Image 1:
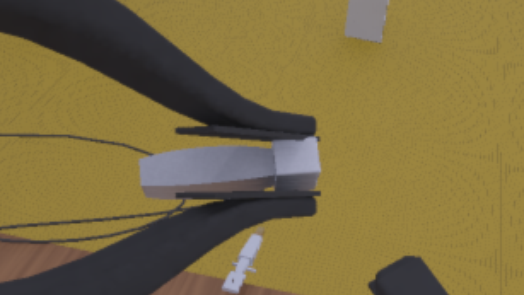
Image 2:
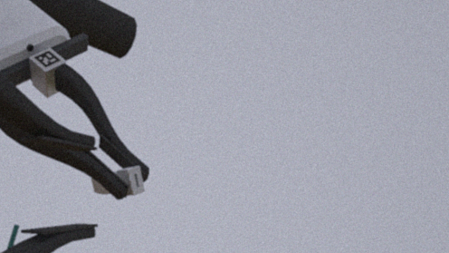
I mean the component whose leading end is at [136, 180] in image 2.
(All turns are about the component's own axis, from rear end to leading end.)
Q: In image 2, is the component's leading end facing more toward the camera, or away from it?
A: Toward

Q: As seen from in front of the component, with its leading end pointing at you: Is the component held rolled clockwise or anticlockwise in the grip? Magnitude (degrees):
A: 18° clockwise
